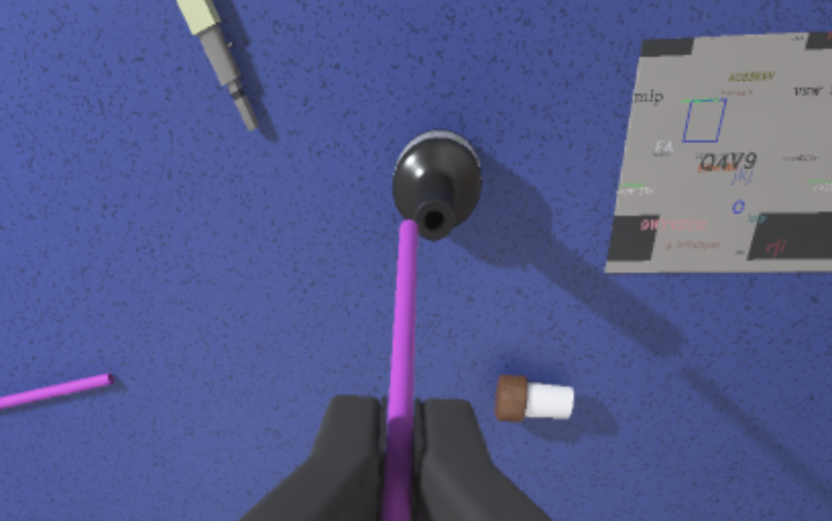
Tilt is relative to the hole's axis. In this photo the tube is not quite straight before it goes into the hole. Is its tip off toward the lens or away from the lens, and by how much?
Toward the lens, 11.3°
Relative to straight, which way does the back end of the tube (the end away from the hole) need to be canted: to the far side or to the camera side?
Camera side
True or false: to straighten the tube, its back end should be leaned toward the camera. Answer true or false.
true
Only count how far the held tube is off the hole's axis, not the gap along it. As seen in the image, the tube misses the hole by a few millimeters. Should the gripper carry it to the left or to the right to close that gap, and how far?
To the right, 6 mm
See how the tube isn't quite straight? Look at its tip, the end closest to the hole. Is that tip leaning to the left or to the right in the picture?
Left
